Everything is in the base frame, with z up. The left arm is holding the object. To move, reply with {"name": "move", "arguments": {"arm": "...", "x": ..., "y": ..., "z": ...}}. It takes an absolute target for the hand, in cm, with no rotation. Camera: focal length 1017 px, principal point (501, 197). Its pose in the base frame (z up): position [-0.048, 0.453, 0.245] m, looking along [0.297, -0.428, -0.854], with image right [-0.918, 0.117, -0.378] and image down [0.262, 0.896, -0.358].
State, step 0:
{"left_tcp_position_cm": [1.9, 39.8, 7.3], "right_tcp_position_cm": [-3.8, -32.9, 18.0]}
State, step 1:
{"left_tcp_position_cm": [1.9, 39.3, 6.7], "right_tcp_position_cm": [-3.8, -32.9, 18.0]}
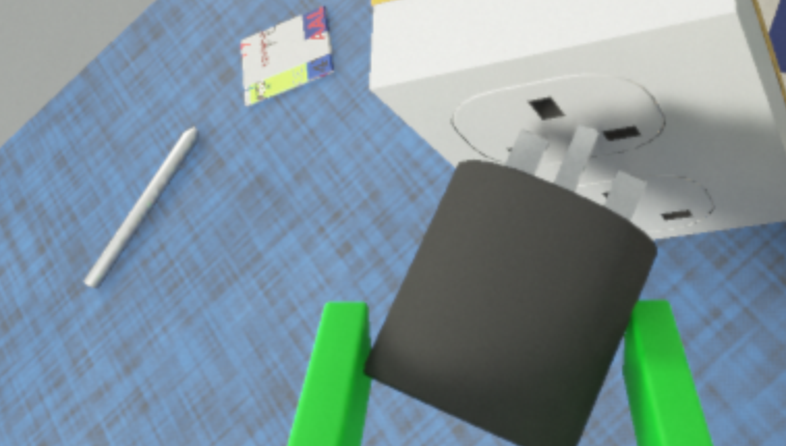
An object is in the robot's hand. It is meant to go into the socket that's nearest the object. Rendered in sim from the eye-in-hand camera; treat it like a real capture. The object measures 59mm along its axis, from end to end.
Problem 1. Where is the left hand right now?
[1.9, 39.3, 6.7]
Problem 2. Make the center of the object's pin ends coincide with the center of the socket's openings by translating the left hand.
{"name": "move", "arguments": {"arm": "left", "x": 2.6, "y": 38.3, "z": 6.0}}
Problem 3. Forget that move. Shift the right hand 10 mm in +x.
{"name": "move", "arguments": {"arm": "right", "x": -2.8, "y": -32.9, "z": 18.0}}
